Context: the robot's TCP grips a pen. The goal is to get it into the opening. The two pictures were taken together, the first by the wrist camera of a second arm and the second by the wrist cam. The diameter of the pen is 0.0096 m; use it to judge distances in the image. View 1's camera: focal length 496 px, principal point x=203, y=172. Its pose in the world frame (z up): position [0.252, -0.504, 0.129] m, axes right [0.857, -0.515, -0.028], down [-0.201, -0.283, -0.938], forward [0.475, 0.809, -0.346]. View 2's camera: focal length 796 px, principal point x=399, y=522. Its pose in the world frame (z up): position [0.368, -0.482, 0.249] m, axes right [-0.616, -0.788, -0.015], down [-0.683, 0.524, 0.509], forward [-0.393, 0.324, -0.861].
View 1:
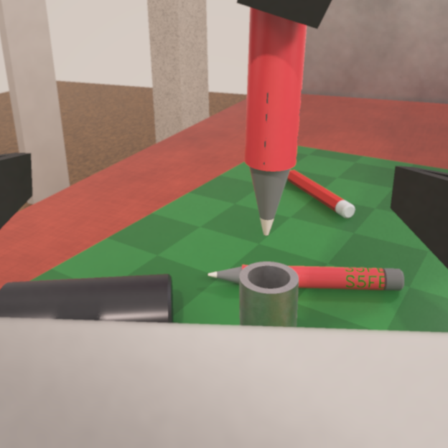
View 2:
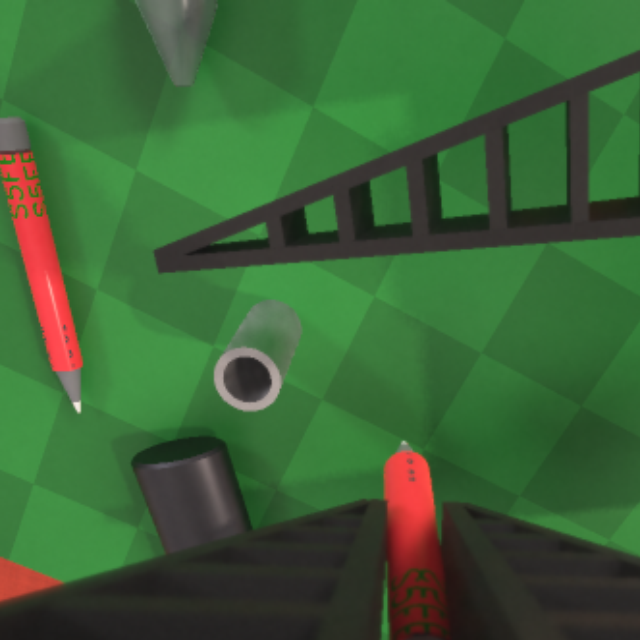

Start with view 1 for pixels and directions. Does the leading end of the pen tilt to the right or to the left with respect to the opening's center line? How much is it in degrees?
Left, 2°

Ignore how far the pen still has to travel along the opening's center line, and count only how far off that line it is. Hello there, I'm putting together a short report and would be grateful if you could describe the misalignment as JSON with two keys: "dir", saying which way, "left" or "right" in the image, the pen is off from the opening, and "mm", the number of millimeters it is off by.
{"dir": "left", "mm": 0.9}

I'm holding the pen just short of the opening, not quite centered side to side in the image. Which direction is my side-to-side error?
Leftward.

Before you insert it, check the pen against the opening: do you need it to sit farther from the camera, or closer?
Farther

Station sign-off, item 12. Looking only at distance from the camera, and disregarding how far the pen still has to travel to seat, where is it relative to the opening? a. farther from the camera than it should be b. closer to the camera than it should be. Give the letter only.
b
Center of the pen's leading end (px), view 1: x=266, y=234
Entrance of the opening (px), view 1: x=268, y=276
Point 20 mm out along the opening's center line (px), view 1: x=270, y=217
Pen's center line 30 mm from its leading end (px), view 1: x=274, y=86
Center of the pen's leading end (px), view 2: x=403, y=442
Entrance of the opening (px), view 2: x=247, y=379
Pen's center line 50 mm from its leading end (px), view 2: x=413, y=555
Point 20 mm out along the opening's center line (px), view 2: x=232, y=408
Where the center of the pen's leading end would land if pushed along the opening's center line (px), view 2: x=405, y=385
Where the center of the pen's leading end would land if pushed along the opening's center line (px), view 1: x=263, y=377
